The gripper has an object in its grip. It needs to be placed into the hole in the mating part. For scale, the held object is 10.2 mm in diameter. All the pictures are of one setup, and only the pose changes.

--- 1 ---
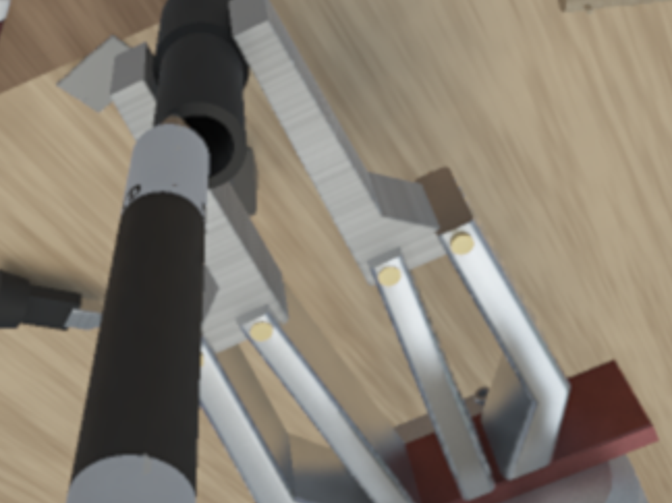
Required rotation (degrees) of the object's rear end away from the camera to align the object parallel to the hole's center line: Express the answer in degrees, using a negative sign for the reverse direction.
-2
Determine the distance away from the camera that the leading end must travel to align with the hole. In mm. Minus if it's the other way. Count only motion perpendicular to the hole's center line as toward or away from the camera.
4.8

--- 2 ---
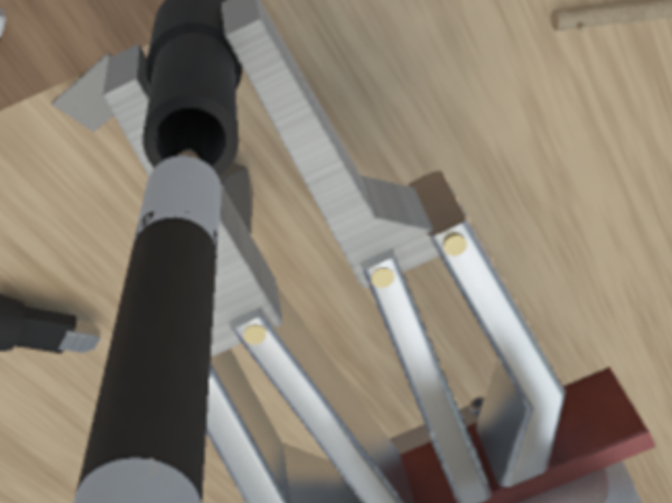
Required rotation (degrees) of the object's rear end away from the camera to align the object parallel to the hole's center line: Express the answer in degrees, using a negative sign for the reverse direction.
0
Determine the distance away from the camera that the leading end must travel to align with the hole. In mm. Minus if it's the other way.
-1.4

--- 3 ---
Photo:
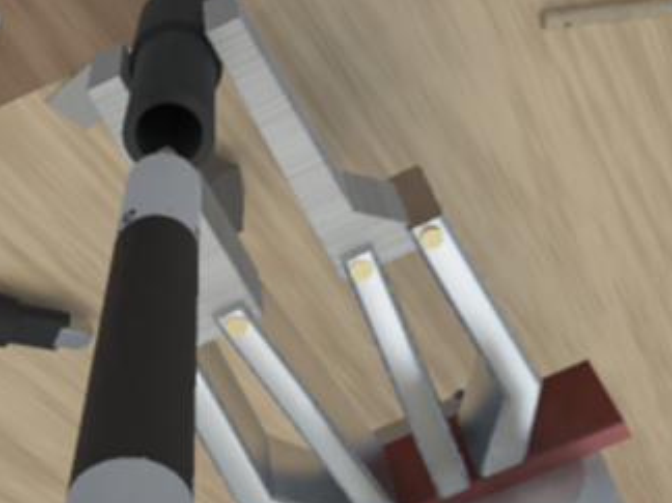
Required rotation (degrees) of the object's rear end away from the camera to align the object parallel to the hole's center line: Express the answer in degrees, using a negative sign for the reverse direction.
0
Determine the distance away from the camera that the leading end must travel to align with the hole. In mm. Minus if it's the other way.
0.0
